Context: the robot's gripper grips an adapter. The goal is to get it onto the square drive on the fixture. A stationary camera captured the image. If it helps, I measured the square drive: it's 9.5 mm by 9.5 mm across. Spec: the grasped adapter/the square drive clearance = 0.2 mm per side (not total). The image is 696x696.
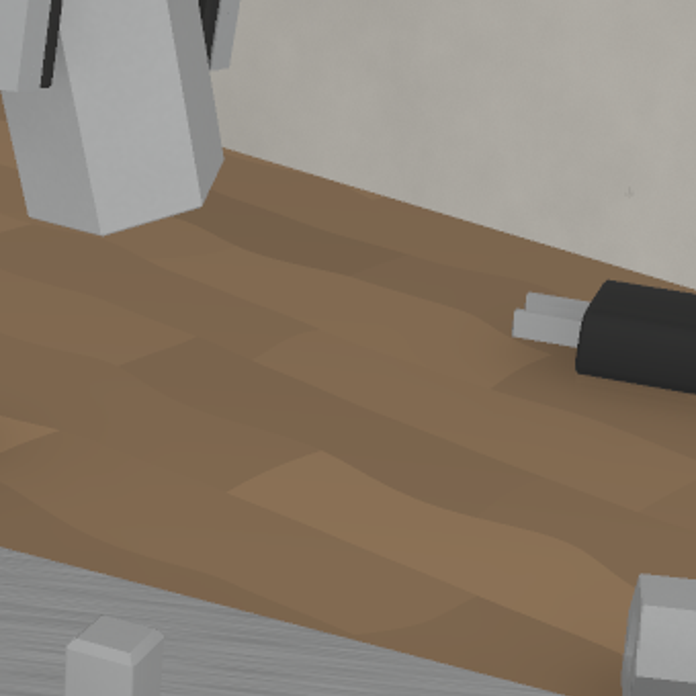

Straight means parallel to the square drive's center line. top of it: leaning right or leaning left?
left
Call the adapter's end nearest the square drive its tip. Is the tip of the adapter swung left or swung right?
It's swung right.
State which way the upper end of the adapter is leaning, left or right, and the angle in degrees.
Left, 13 degrees
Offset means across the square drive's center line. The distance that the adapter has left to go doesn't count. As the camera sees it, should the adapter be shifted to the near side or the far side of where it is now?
the far side
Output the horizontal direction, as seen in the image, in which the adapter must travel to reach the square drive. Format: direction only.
right
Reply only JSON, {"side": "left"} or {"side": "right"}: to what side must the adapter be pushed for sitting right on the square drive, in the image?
{"side": "right"}
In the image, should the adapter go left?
No
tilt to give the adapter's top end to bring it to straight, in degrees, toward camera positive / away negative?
-8°
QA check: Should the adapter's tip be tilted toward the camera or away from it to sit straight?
The tip should be tilted 8° toward the camera.
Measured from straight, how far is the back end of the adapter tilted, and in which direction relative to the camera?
8°, toward the camera
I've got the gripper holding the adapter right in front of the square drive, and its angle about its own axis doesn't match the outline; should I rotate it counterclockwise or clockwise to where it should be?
Rotate it 11° clockwise.
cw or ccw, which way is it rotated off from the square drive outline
ccw
